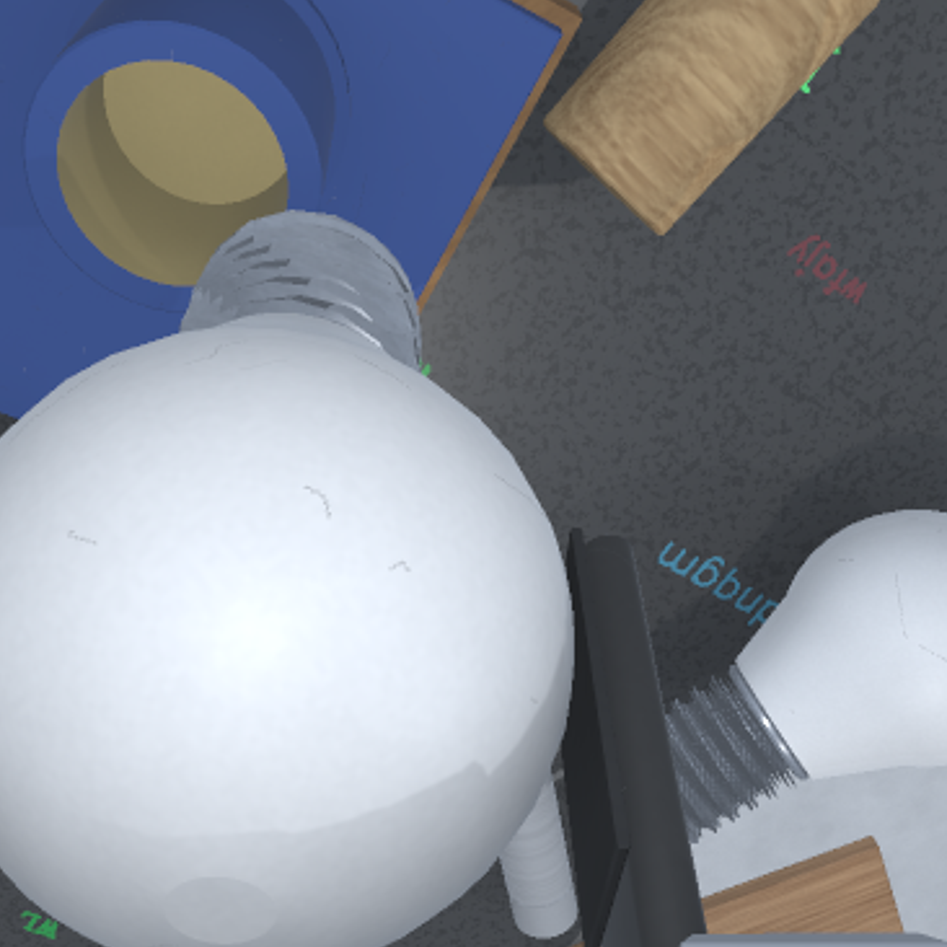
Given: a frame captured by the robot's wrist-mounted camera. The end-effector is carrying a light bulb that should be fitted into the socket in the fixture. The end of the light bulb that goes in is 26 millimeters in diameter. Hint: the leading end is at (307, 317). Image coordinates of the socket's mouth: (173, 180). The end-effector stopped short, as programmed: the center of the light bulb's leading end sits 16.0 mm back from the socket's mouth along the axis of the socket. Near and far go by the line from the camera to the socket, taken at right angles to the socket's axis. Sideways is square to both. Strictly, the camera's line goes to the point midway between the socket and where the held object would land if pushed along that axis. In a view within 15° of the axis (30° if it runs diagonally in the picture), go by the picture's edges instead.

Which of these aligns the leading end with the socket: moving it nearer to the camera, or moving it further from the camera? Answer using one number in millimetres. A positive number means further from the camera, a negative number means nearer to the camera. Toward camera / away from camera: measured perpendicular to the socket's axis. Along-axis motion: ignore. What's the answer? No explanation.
-3.2

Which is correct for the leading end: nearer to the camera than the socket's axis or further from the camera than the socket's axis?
Further

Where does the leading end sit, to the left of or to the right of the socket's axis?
Right
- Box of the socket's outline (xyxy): [57, 60, 288, 286]
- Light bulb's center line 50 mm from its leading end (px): (265, 600)

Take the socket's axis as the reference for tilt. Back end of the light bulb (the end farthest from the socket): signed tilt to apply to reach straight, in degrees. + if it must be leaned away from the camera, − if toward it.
2.2°

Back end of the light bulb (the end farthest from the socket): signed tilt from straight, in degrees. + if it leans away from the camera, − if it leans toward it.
-2.2°
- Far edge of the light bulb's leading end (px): (279, 402)
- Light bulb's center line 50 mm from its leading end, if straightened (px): (260, 617)
